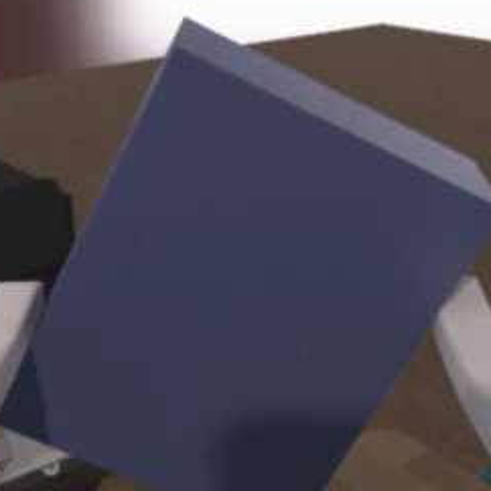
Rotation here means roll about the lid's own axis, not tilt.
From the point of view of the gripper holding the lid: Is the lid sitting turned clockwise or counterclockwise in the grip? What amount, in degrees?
clockwise, 28°

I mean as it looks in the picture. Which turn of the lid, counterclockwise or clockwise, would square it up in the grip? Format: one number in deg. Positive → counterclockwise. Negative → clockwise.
28
